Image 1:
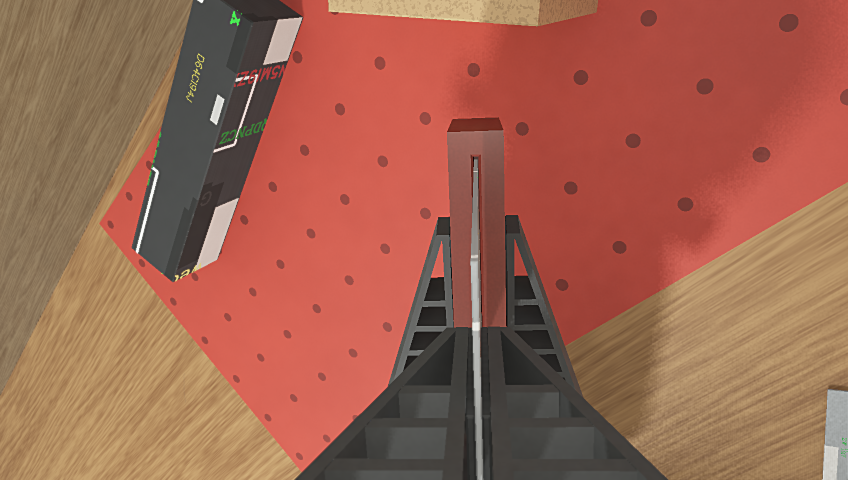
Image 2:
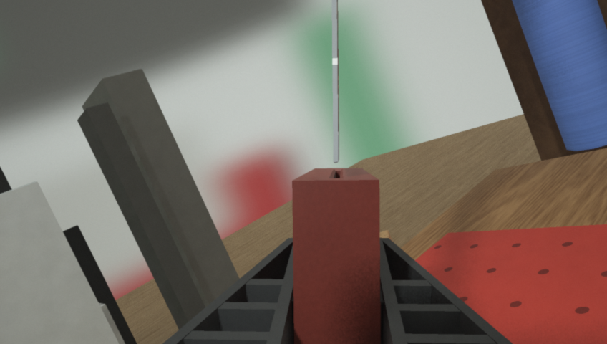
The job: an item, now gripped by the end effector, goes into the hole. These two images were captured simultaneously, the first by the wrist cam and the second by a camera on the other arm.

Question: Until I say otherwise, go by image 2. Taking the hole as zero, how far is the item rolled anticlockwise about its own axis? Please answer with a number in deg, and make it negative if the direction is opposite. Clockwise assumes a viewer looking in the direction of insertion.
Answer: 0
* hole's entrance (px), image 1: x=478, y=257
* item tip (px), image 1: x=478, y=260
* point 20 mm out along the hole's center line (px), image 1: x=478, y=282
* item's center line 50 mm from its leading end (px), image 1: x=478, y=339
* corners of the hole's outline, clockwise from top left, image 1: x=473, y=160, x=478, y=160, x=482, y=346, x=478, y=346
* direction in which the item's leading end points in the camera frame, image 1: [0.06, -0.27, 0.96]
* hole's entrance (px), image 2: x=337, y=172
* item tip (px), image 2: x=337, y=160
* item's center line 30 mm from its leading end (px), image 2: x=335, y=34
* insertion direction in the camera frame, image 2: [0.01, 1.00, 0.04]
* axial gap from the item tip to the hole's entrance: 2.8 mm
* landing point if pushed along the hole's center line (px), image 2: x=337, y=172
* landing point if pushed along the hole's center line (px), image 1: x=478, y=257
